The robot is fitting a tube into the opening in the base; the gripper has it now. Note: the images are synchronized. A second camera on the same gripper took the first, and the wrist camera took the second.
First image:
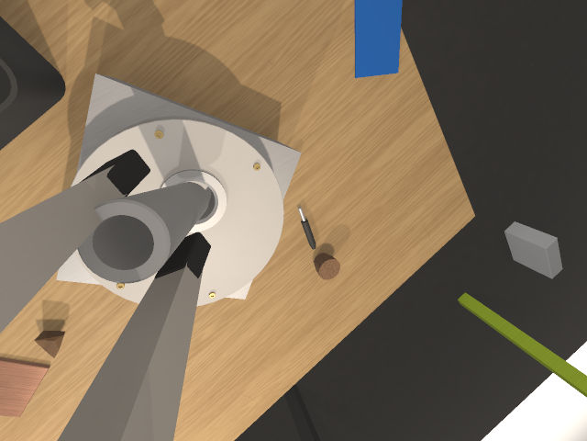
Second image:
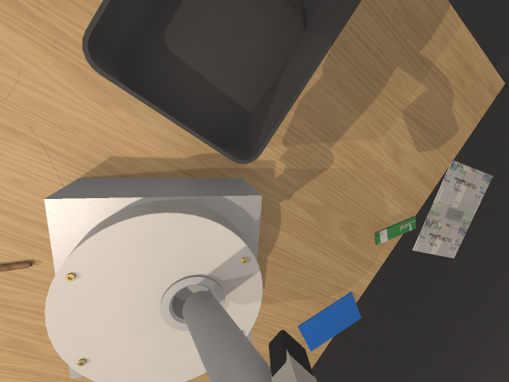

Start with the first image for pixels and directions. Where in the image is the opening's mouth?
[193, 202]
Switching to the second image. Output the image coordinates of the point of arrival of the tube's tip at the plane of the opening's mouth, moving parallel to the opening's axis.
[199, 299]
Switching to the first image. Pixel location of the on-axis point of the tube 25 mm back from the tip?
[182, 205]
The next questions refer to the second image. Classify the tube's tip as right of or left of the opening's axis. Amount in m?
0.004 m right
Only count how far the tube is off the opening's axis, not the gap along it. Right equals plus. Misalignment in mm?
4 mm
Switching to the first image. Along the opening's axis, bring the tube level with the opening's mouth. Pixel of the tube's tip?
[189, 195]
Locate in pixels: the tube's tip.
[190, 200]
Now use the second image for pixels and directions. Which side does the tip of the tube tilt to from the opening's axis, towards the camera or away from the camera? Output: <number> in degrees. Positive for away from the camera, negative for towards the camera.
13.7
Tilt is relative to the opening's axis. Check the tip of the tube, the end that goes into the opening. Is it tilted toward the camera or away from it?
Away from it
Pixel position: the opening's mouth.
[193, 304]
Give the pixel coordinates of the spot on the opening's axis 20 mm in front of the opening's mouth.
[195, 326]
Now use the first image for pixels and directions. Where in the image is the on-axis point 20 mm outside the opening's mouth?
[195, 213]
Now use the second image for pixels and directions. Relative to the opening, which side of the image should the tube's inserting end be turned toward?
Right
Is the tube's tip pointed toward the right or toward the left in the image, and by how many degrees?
Toward the left, 10.4°
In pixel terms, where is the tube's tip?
[200, 308]
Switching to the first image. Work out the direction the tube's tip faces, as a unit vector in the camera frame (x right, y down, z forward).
[-0.18, -0.17, 0.97]
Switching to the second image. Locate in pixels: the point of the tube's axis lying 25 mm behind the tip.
[211, 326]
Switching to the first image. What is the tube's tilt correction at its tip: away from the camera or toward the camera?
The tip needs 14.5° toward the camera.
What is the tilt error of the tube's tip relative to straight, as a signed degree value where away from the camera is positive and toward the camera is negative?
+14.5°
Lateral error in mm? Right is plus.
-2 mm
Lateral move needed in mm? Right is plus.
2 mm
